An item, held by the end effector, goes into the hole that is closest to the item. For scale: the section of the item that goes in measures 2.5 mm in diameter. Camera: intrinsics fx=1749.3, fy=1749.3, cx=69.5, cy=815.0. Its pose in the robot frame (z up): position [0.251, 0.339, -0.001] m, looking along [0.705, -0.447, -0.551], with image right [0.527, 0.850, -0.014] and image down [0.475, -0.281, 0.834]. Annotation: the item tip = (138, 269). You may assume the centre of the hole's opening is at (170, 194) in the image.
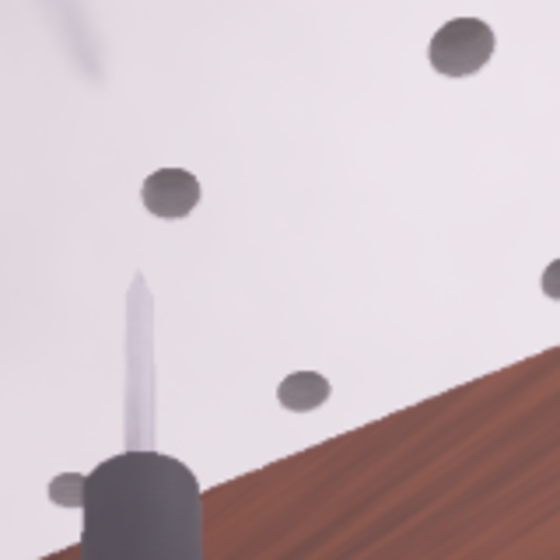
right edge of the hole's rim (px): (200, 193)
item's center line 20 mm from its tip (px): (140, 439)
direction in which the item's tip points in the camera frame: [0.01, -0.83, 0.55]
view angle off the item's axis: 39 deg
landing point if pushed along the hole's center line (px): (137, 170)
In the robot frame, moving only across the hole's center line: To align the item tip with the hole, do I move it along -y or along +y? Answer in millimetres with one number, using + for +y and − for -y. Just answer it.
1.3
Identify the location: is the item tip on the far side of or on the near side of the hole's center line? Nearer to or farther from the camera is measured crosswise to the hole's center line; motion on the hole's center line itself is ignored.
near side
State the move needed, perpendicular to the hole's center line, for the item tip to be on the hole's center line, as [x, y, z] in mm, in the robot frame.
[3.8, 1.3, 0.0]
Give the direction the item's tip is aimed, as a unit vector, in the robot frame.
[0.00, 0.00, -1.00]
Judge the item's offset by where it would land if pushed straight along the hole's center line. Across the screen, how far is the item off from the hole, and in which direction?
2.9 mm to the left
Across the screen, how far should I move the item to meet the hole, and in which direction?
2.9 mm to the right
